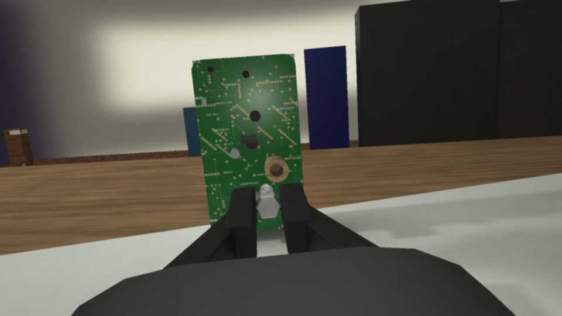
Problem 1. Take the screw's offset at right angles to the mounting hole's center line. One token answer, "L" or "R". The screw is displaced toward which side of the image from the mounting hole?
L
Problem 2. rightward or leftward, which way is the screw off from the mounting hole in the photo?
leftward
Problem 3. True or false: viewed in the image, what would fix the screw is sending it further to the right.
True
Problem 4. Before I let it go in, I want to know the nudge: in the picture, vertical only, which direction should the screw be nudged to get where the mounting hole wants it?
Up
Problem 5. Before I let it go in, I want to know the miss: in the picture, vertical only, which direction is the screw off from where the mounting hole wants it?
Down
